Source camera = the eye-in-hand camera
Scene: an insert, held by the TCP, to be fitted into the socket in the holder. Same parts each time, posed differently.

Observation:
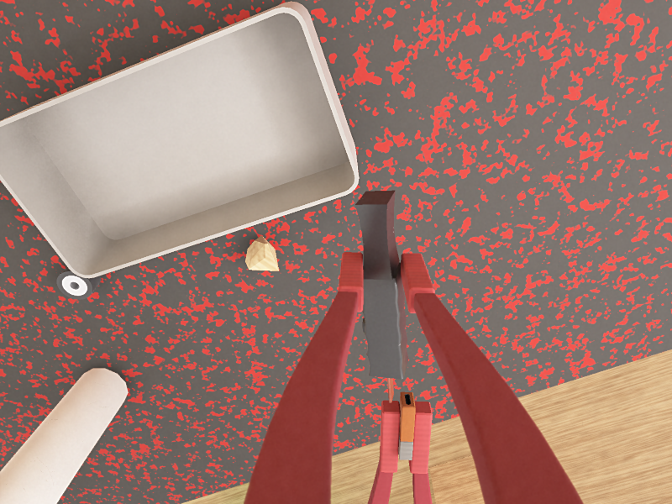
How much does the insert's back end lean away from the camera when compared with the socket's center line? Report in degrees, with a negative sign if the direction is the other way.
-4
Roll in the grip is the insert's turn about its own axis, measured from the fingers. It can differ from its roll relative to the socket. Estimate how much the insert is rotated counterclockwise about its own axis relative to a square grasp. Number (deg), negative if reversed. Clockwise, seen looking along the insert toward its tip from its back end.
-14
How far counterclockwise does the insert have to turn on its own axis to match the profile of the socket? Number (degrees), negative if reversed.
14
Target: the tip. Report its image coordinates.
[391, 398]
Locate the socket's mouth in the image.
[407, 399]
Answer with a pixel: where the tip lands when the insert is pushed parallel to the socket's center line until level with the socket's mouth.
[391, 399]
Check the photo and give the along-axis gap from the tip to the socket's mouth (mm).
0.4 mm

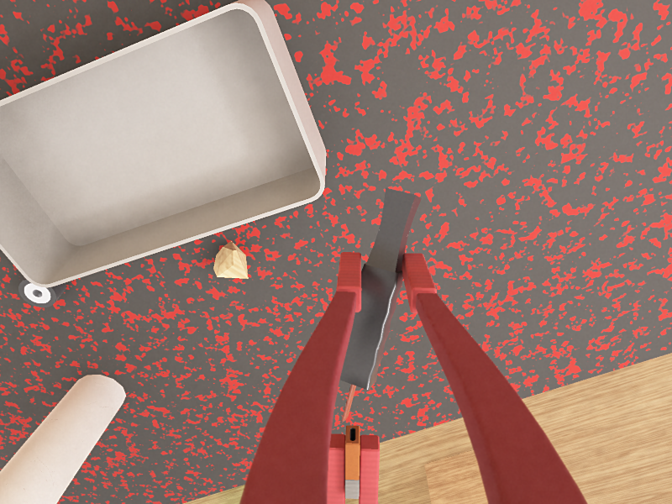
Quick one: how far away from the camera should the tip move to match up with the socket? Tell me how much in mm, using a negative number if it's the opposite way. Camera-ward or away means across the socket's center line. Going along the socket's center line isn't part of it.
-0.3
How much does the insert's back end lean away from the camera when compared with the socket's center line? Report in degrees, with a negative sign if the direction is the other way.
16
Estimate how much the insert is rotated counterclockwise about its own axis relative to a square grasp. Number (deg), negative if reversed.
-15
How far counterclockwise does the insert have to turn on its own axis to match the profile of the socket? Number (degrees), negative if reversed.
17
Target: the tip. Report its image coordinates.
[344, 418]
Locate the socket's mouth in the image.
[352, 434]
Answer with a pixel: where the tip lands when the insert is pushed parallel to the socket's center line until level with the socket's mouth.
[344, 433]
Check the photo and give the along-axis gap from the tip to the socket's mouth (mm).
6.2 mm

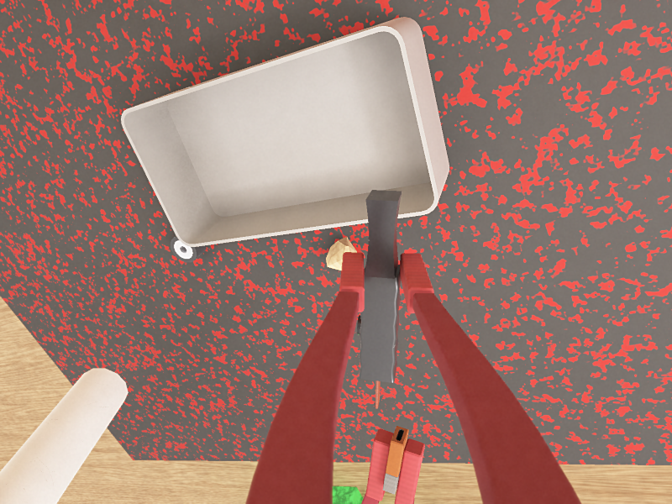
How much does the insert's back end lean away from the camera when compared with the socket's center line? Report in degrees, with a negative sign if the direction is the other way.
1
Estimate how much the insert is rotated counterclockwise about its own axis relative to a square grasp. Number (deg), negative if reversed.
-9
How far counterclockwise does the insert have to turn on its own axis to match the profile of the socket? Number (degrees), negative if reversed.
-9
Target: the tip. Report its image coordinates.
[377, 404]
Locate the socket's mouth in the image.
[400, 434]
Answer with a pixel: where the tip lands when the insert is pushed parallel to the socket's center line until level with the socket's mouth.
[373, 430]
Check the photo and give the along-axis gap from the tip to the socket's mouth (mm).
11.9 mm

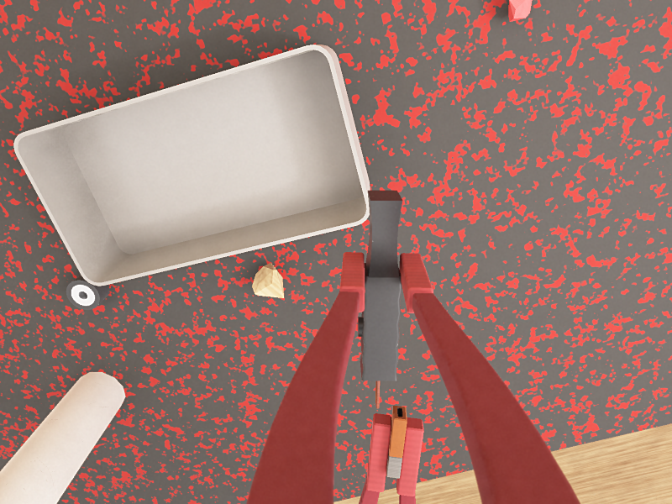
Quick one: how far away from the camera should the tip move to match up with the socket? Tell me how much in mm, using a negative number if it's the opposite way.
2.0
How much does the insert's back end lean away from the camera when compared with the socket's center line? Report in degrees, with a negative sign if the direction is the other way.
-7
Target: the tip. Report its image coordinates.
[377, 404]
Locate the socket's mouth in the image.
[400, 412]
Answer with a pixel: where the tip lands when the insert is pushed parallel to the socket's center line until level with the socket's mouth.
[376, 411]
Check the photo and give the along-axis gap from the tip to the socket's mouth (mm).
2.9 mm

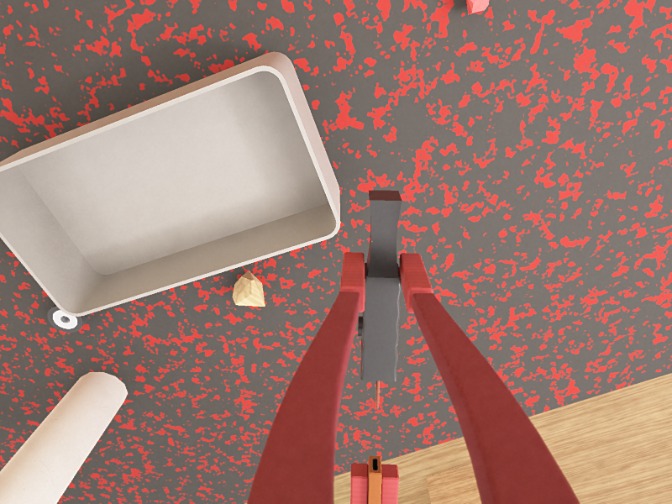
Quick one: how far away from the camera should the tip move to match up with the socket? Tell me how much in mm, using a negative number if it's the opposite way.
0.0
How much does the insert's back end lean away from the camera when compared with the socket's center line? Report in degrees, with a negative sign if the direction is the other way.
0
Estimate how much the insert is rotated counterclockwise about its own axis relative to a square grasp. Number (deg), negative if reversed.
0
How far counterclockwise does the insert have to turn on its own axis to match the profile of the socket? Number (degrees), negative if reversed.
0
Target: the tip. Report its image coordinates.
[377, 404]
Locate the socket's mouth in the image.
[375, 464]
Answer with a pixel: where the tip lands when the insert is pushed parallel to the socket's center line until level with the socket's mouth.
[375, 464]
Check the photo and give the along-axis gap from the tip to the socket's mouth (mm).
27.1 mm

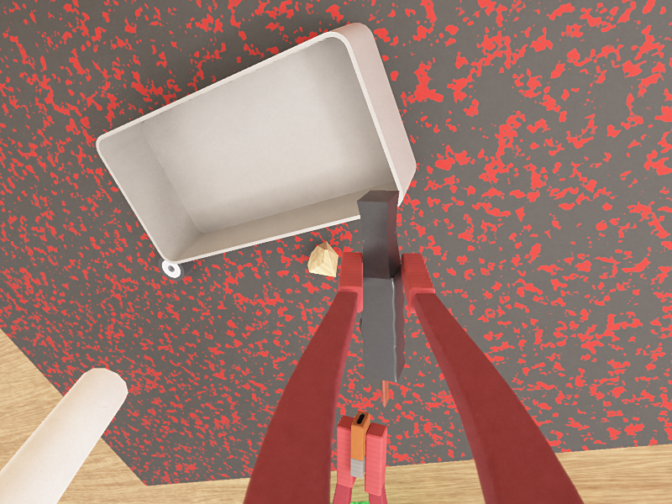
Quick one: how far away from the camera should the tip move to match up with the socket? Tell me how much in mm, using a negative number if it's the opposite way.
2.4
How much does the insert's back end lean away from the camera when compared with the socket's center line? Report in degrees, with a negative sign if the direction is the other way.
-1
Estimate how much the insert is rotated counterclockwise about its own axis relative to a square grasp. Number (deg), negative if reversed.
-18
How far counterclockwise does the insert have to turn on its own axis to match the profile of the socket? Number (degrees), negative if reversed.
1
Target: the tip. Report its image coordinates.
[385, 402]
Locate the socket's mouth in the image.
[360, 418]
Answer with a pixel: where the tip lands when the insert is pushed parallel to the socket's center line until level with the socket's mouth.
[384, 424]
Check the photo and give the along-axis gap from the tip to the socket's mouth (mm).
9.7 mm

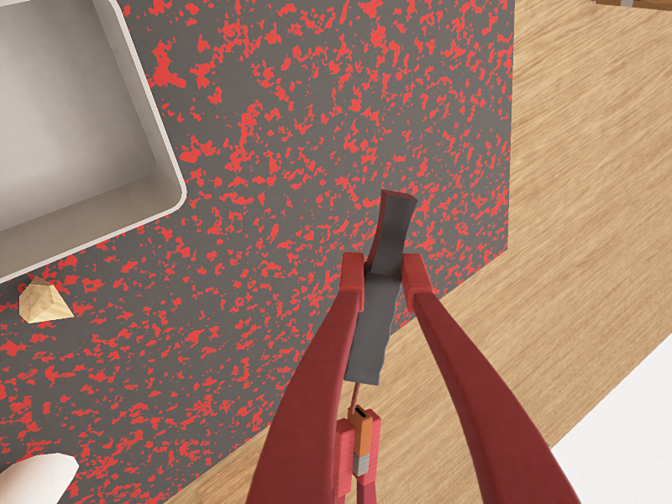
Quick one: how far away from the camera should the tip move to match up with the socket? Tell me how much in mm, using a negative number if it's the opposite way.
3.1
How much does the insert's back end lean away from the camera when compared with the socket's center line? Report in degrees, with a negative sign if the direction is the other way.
5
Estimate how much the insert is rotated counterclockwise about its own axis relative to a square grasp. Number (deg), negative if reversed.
4
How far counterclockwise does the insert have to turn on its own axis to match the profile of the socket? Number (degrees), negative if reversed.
31
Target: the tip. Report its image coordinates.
[351, 409]
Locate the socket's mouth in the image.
[360, 412]
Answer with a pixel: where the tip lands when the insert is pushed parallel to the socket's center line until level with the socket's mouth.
[351, 416]
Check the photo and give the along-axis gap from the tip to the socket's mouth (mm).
2.8 mm

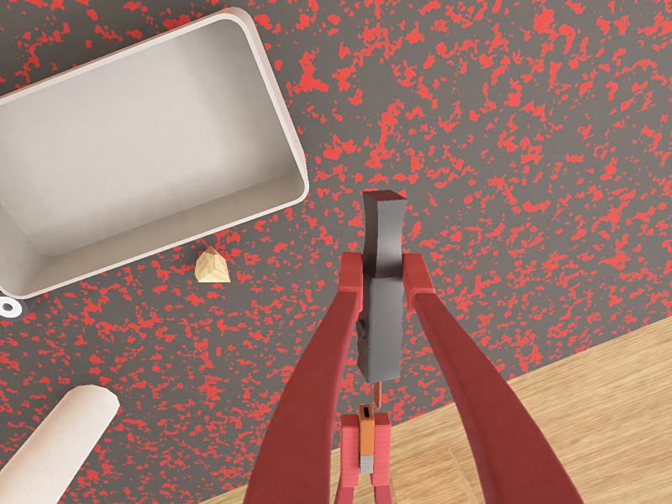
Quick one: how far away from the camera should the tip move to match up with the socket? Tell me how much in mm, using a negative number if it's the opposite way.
-0.6
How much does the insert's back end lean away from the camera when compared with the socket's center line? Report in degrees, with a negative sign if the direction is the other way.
0
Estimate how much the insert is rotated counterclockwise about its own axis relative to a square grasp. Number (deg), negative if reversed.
18
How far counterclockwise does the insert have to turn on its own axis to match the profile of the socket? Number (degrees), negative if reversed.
-12
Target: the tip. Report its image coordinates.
[377, 404]
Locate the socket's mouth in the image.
[366, 412]
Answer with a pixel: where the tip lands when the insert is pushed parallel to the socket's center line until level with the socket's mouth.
[376, 411]
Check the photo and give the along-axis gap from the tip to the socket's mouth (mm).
3.3 mm
